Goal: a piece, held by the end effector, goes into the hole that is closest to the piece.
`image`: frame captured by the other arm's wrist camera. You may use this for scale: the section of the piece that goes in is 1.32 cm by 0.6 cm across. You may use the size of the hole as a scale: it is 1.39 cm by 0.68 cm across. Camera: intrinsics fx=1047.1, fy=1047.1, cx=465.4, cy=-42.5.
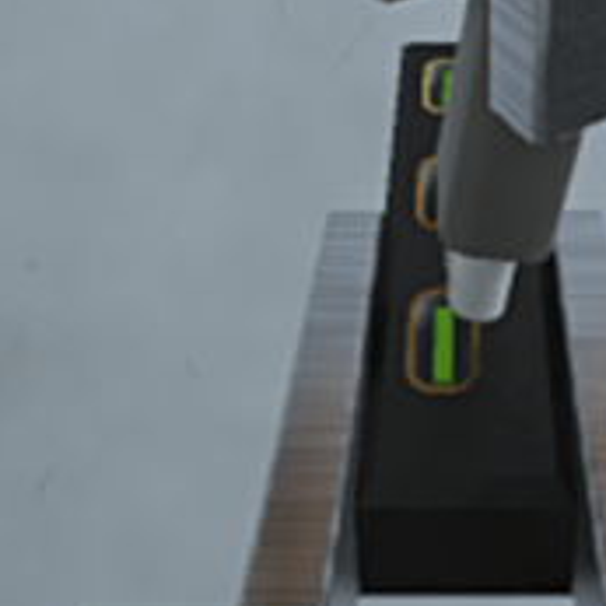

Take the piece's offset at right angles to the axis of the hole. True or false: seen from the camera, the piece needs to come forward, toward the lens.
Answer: True

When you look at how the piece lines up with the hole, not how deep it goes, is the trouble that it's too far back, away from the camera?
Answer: Yes

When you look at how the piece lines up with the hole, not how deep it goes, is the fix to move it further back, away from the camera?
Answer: No

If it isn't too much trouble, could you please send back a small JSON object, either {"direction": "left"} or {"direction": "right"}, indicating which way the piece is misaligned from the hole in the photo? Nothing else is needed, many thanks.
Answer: {"direction": "right"}

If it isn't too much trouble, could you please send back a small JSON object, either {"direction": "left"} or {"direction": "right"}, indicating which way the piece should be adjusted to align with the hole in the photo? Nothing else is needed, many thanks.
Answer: {"direction": "left"}

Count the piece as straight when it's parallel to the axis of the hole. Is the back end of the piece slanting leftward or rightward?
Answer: It slants rightward.

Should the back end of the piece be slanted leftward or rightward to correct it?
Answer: It should be slanted leftward.
